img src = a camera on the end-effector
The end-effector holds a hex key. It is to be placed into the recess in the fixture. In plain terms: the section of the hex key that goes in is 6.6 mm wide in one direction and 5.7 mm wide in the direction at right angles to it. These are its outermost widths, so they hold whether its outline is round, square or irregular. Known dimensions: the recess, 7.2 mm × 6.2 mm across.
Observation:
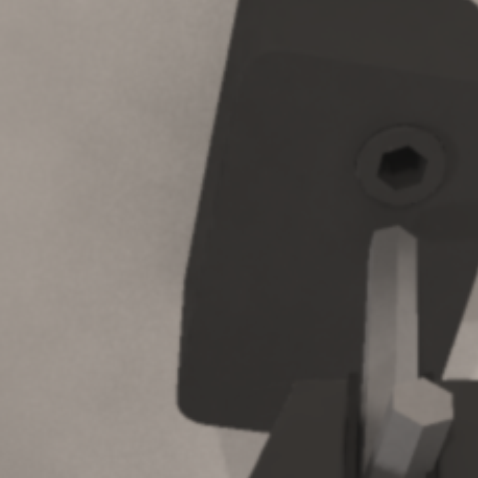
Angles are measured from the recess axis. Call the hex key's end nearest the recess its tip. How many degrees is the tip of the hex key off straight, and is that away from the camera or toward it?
2.3°, toward the camera

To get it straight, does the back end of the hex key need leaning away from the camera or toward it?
Toward the camera

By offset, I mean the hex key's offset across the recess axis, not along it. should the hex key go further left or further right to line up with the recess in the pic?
further right

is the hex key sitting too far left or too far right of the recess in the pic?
too far left

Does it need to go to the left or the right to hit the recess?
right

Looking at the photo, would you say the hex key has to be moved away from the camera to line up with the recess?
No

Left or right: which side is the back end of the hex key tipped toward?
Left

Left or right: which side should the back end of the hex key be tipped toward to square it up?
Right

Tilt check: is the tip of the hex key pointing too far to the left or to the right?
right
